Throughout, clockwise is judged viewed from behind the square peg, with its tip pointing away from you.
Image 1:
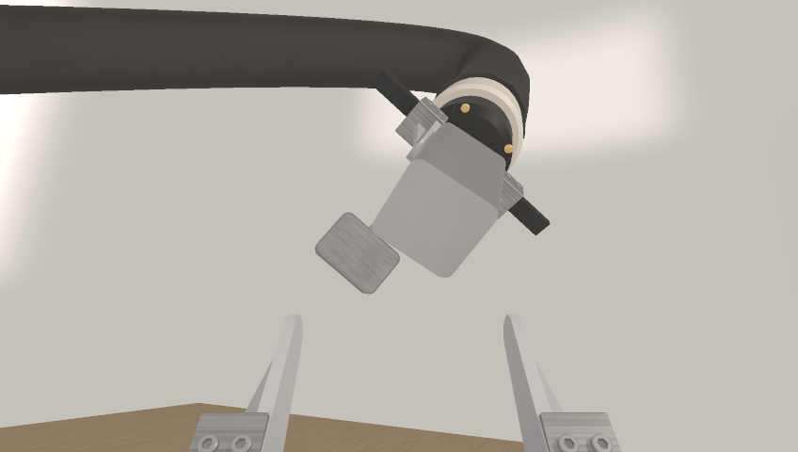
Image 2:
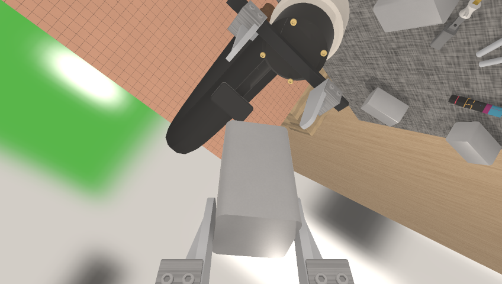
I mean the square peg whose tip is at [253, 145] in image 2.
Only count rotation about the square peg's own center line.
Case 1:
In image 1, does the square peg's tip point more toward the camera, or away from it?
Toward

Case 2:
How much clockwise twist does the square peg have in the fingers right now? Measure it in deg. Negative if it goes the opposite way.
9
